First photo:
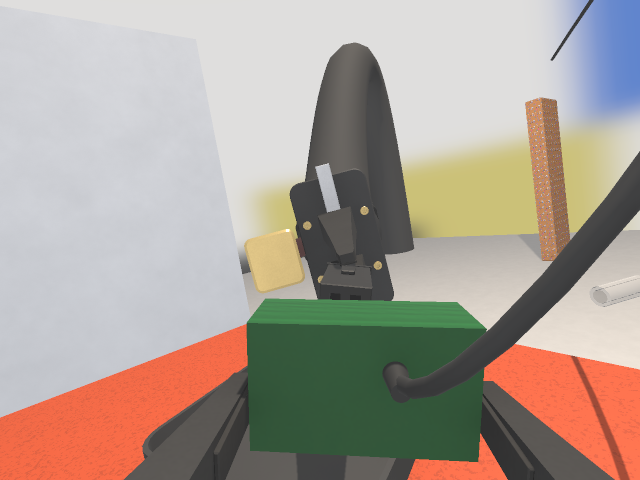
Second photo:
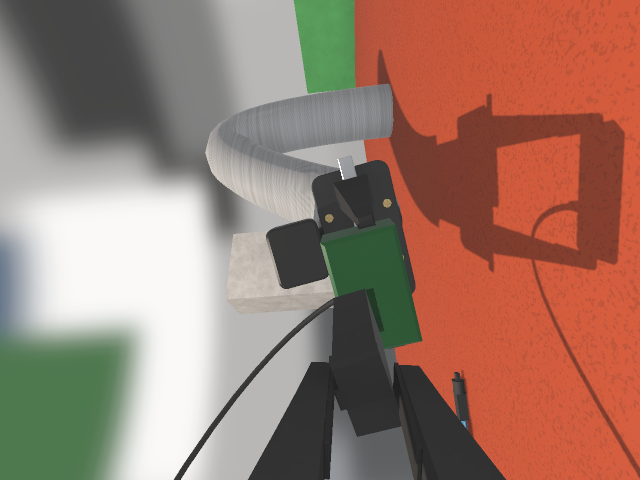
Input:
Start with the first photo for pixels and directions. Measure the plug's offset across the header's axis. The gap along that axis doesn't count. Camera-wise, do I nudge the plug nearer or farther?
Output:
farther

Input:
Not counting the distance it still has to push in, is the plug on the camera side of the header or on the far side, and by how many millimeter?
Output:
On the camera side, 3 mm.

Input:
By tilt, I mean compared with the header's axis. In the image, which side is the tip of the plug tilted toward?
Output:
Left

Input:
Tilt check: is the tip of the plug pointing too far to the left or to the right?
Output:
left

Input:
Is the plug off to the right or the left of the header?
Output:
It's off to the left.

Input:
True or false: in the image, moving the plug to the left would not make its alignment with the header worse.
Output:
False

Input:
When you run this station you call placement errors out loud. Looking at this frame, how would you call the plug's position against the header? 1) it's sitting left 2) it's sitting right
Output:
1
